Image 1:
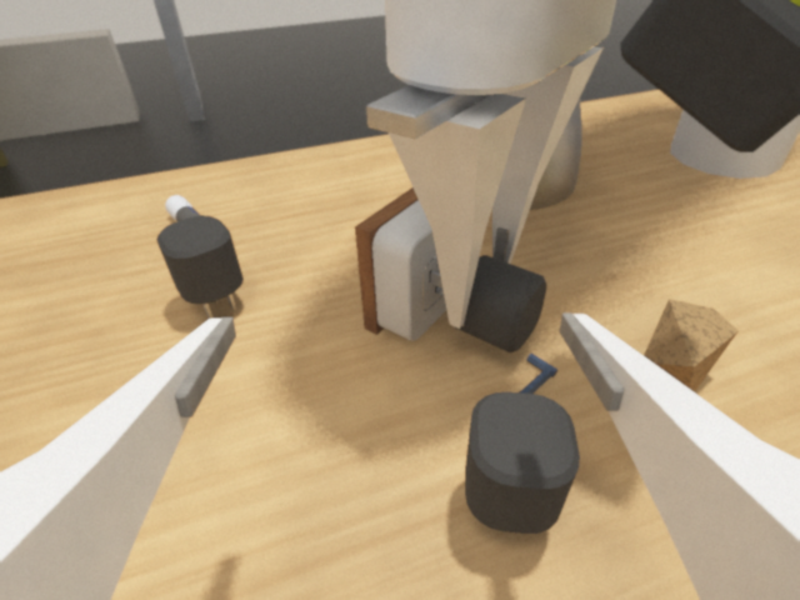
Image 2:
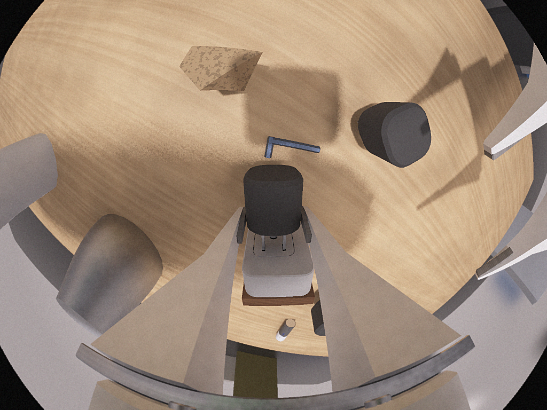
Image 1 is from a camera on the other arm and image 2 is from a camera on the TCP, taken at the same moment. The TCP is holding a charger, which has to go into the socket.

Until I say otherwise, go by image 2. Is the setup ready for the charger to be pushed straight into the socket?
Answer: Yes. It's lined up and straight, so push it straight in.
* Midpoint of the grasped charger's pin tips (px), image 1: [438, 278]
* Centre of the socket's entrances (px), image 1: [438, 278]
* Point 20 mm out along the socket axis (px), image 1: [475, 293]
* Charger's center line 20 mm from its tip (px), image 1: [475, 294]
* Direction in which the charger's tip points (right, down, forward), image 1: [-0.80, -0.38, 0.46]
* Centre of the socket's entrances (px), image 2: [273, 242]
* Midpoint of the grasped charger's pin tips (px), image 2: [273, 241]
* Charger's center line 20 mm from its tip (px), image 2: [273, 215]
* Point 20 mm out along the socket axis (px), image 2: [273, 215]
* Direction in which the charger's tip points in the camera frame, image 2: [0.01, 0.89, 0.46]
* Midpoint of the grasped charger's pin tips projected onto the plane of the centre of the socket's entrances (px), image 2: [273, 242]
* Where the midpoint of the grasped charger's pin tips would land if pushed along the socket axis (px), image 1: [438, 278]
